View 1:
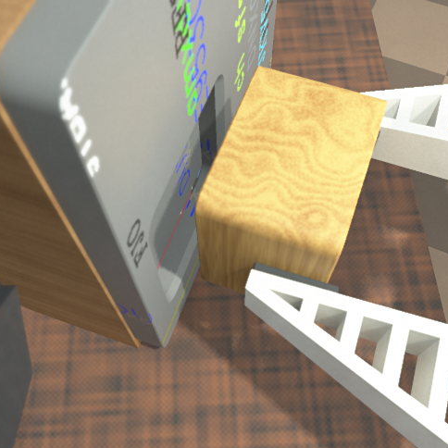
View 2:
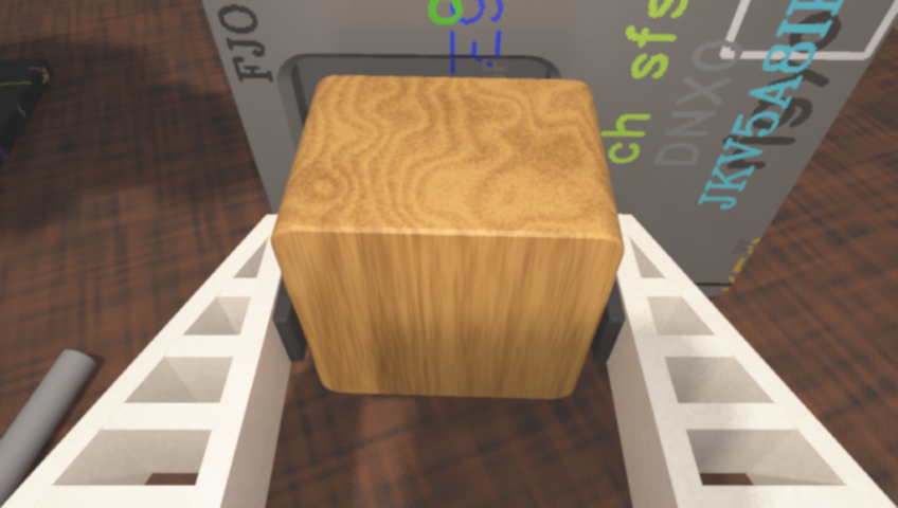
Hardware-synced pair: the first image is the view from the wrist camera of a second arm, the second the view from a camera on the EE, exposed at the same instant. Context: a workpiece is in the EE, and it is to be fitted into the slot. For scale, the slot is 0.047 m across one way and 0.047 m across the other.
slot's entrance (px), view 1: (194, 196)
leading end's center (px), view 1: (228, 179)
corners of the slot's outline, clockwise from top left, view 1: (221, 74), (223, 176), (171, 301), (150, 228)
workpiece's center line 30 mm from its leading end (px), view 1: (334, 212)
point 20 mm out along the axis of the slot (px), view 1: (262, 217)
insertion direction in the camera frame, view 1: [-0.94, -0.30, 0.17]
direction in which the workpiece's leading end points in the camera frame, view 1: [-0.93, -0.31, 0.17]
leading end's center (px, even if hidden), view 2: (452, 180)
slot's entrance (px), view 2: (423, 167)
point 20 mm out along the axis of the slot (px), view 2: (418, 241)
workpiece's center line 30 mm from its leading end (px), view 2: (447, 312)
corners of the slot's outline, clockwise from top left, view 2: (283, 63), (554, 66), (526, 244), (327, 241)
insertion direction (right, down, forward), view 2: [0.02, -0.77, 0.64]
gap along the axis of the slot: 7.9 mm
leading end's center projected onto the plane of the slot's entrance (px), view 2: (453, 153)
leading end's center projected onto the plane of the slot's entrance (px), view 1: (201, 171)
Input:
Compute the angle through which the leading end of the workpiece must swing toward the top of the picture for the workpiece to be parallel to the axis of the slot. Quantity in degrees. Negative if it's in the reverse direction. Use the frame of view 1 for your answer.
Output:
-1.0
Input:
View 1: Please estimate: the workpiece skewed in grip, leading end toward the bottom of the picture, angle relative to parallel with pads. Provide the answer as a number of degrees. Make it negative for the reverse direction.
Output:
-1.9
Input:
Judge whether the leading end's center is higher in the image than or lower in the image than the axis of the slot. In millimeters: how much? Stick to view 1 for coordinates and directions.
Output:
higher, 7.2 mm
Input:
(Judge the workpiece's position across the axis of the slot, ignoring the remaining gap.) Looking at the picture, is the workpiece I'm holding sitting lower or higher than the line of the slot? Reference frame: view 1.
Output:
higher
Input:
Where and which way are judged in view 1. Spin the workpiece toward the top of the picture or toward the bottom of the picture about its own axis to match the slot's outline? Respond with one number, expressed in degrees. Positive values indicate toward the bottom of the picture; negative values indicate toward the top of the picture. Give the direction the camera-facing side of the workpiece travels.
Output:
0.0
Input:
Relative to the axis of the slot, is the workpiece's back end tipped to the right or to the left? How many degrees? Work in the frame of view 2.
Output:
left, 0.8°
